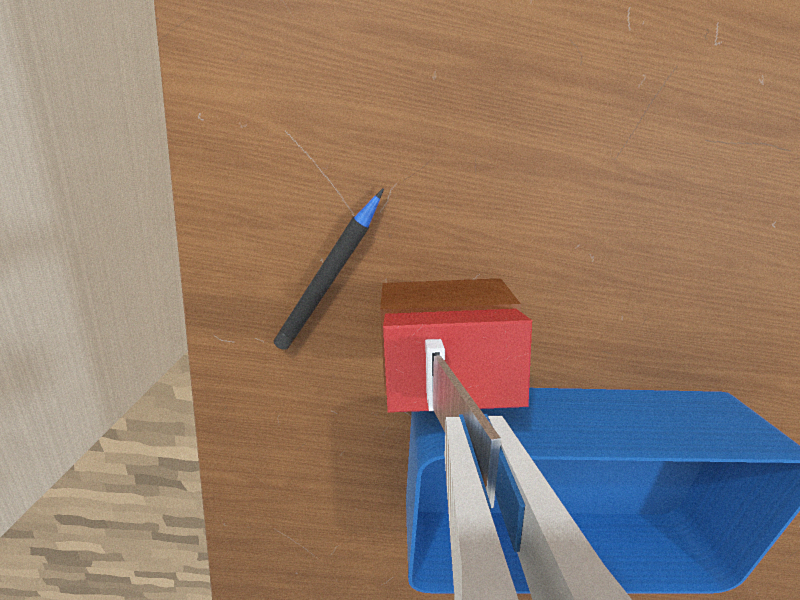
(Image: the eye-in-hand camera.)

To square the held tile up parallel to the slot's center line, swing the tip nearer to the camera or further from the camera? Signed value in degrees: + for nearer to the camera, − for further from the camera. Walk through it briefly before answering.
Tip at [436, 381]
50 mm back along its center line: [488, 467]
If it were straight, that would be at [454, 458]
The difference has a component of 19.3 px further from the camera
At about 2.9 px/mm, that's 19.3 / 2.9 = 6.7 mm
Its rear end leans asin(6.7 / 50) = 8° that way, so its tip points nearer to the camera
So: -8
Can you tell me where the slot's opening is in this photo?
[436, 380]
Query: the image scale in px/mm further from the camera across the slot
2.1
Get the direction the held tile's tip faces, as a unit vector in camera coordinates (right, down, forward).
[-0.22, -0.29, 0.93]
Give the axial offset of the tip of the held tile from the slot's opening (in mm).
1.5
